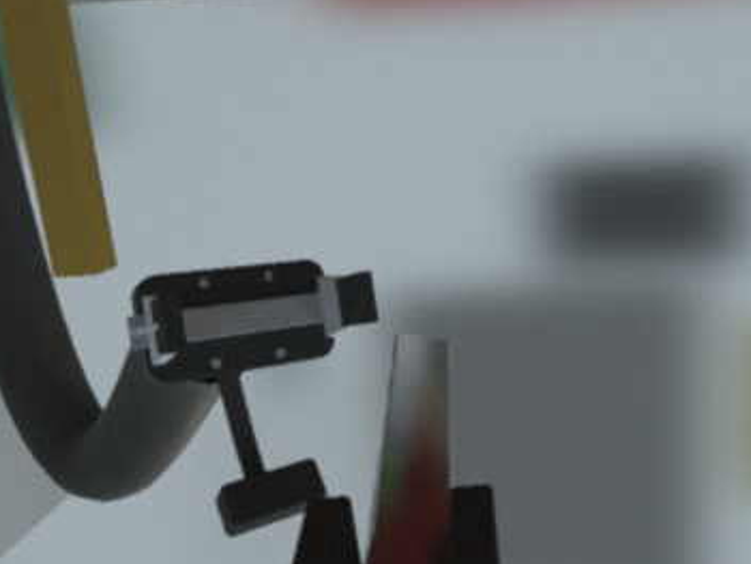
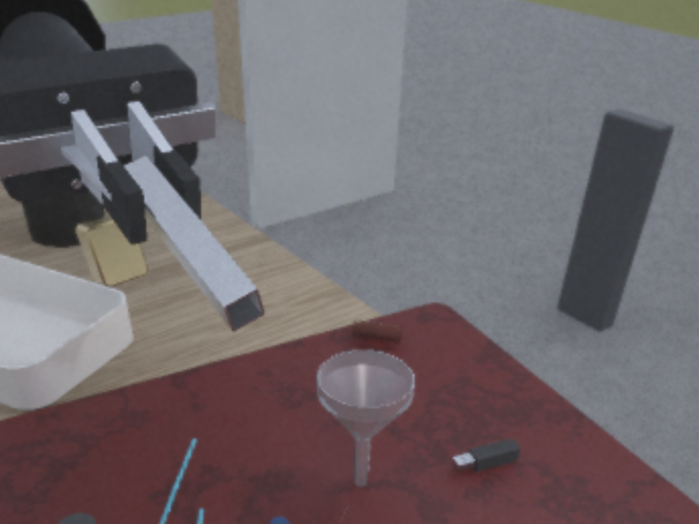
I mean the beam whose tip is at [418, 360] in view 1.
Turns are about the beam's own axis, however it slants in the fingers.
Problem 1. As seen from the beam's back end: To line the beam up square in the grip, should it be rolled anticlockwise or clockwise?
anticlockwise
